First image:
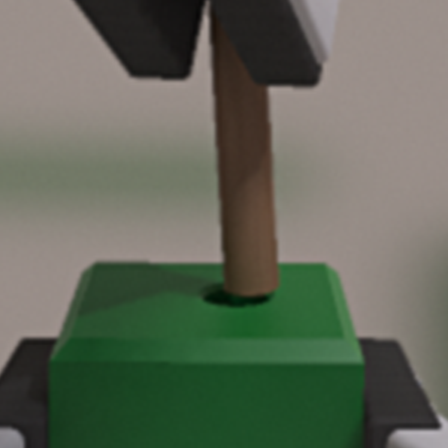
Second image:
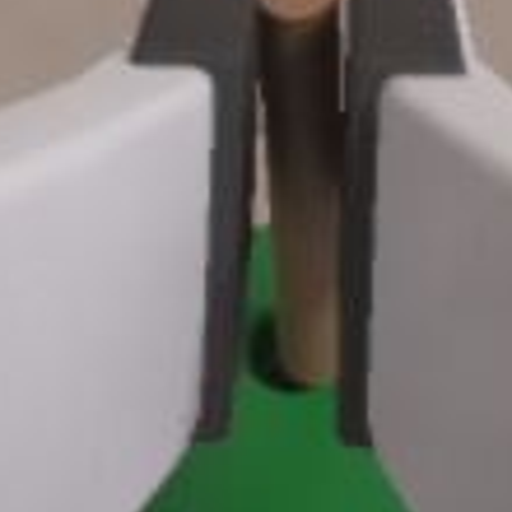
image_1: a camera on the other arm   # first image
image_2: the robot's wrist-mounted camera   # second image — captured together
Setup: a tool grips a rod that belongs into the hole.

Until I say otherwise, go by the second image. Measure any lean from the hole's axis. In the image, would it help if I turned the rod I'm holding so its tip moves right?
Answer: No

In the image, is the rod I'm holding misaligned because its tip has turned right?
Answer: Yes

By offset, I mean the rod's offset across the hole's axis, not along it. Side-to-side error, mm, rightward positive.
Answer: 1.7 mm

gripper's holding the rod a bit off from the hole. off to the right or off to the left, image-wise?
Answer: to the right

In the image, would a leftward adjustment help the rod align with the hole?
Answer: Yes

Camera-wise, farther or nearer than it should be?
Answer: Nearer

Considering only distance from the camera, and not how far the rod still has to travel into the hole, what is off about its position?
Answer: It is too close to the camera

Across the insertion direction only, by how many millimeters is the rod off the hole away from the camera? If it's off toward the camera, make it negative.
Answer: -1.0 mm

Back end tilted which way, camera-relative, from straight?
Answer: Toward the camera.

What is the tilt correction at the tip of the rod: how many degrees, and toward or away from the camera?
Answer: 3.1° toward the camera
